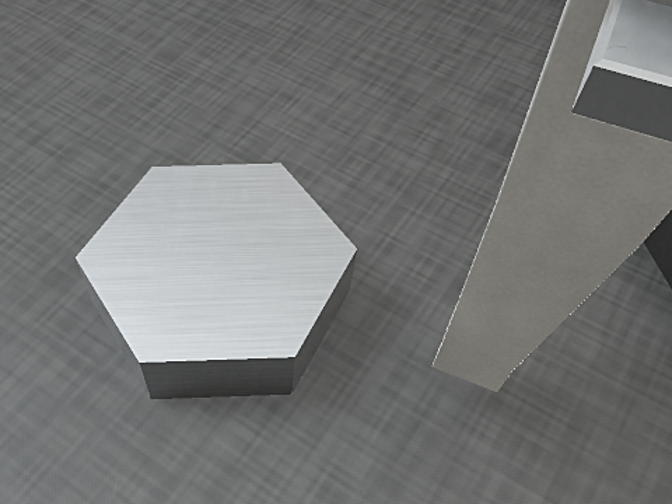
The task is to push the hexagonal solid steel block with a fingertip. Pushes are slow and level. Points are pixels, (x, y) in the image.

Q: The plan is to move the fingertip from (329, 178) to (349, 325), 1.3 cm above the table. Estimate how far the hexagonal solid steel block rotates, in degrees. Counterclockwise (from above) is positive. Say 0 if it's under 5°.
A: -25

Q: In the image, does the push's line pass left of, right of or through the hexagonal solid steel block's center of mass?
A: Right of it

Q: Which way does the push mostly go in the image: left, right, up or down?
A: down
